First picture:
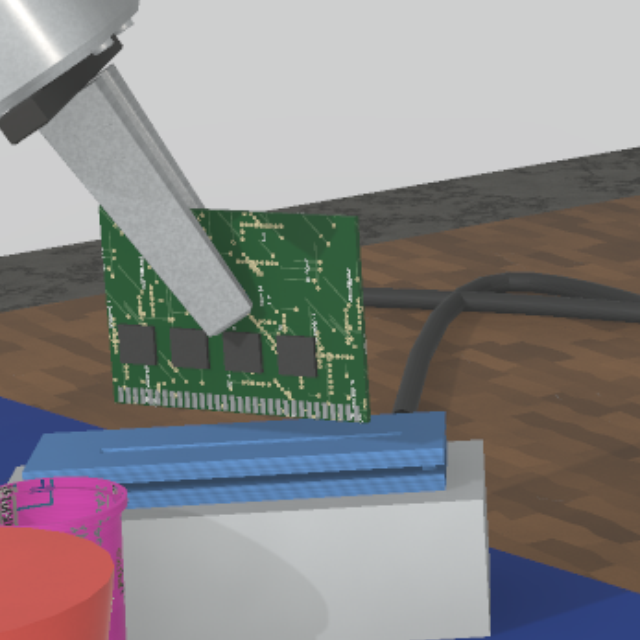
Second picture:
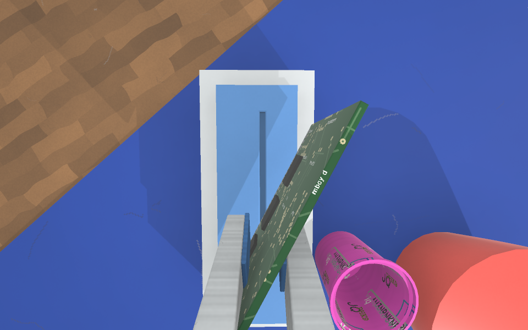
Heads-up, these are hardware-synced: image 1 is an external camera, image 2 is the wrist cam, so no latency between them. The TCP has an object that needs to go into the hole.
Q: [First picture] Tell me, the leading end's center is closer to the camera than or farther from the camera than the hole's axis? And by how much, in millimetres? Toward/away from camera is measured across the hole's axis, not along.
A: Closer, 2 mm
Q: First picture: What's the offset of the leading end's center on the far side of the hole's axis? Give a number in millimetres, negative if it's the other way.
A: -2
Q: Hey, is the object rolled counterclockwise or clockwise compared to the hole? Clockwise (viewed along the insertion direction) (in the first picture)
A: Clockwise
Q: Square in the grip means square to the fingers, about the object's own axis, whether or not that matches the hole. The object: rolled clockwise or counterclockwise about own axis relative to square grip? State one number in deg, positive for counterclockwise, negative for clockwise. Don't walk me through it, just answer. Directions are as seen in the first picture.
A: -27.4
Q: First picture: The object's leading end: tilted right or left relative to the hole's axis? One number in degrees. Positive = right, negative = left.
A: -0.1
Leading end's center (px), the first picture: [240, 412]
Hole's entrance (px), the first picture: [251, 442]
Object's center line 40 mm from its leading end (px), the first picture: [227, 238]
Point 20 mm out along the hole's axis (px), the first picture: [245, 357]
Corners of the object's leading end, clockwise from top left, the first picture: [119, 403], [123, 401], [366, 421], [362, 423]
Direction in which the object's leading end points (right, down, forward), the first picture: [0.04, 0.98, 0.19]
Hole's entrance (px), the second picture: [262, 200]
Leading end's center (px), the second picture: [268, 210]
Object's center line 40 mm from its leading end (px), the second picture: [272, 257]
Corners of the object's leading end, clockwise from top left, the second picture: [309, 127], [313, 130], [229, 289], [225, 287]
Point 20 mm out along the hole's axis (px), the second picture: [263, 213]
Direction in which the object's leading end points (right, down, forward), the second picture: [0.00, -0.06, 1.00]
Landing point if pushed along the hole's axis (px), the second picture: [268, 205]
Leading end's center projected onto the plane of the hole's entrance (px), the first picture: [242, 445]
